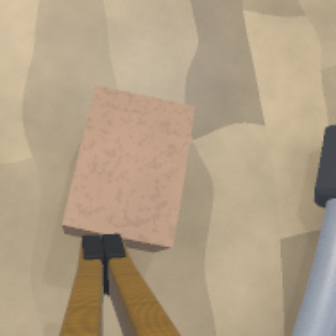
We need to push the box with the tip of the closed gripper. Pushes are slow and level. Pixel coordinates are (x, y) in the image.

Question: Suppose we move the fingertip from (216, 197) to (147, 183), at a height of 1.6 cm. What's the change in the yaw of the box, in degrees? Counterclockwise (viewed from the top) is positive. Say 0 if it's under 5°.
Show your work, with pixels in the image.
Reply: In the image, it goes mostly left.
The center of mass is at (126, 174). Projected to the push's height, it's at (125, 178).
The push's line passes through the center of mass.
Pushing left, through the center of mass, slides it with almost no turn.
Answer: 0
